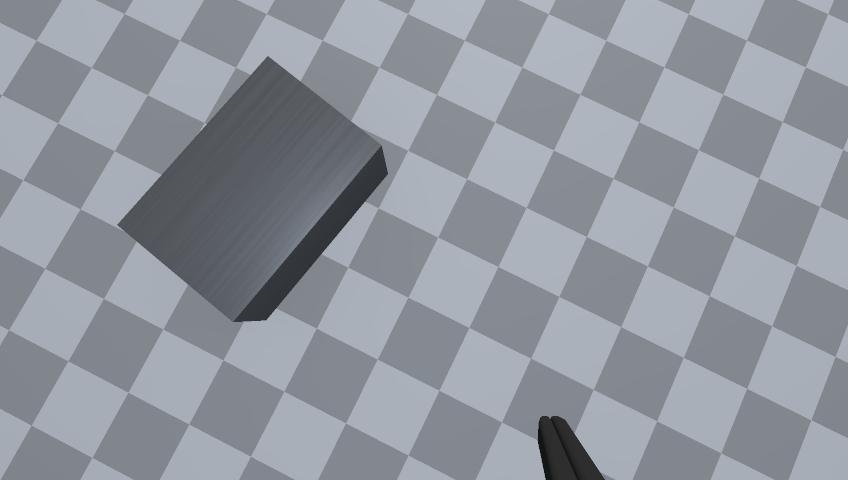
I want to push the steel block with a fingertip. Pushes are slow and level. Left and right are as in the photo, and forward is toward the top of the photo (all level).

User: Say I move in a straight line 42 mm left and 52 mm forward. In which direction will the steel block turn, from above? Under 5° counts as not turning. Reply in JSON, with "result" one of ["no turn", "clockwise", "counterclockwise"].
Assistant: {"result": "counterclockwise"}

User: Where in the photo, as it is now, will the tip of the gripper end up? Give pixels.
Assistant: (324, 150)

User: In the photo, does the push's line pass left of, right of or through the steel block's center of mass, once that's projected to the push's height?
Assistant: Right of it

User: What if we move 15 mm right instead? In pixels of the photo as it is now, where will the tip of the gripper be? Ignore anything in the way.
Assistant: (631, 426)
